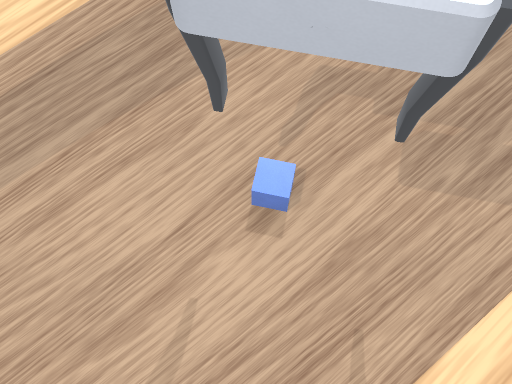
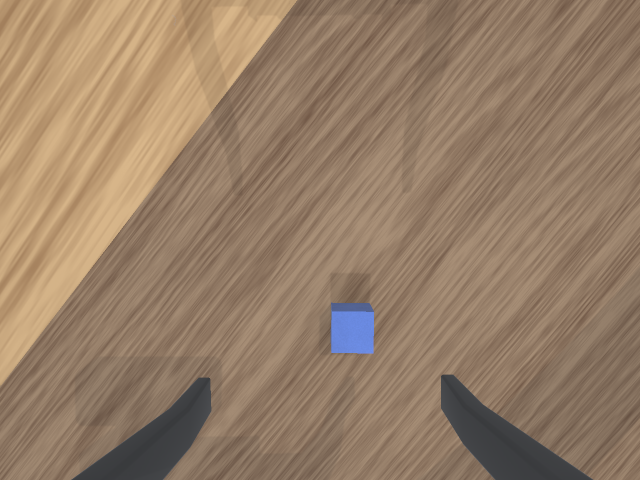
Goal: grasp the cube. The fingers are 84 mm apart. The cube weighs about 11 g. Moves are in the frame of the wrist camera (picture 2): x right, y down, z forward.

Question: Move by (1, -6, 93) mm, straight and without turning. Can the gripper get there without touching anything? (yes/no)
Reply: yes
